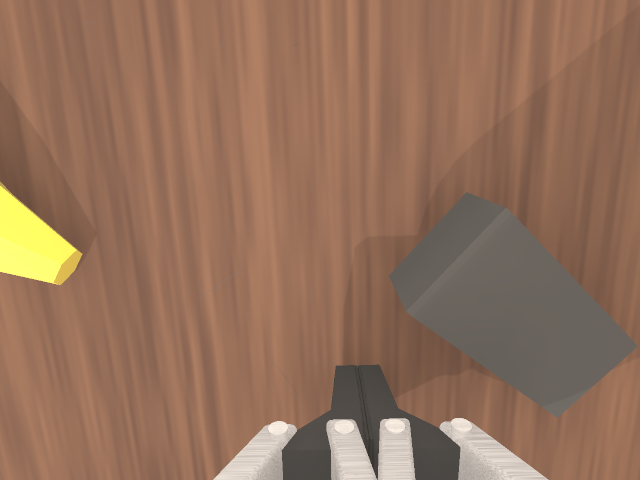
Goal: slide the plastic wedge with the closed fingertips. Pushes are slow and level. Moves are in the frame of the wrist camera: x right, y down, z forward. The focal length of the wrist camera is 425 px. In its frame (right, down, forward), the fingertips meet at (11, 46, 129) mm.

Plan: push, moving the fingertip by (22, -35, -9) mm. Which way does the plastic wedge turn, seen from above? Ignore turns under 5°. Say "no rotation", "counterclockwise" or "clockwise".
clockwise

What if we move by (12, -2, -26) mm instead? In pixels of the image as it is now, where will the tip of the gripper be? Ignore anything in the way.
(417, 421)
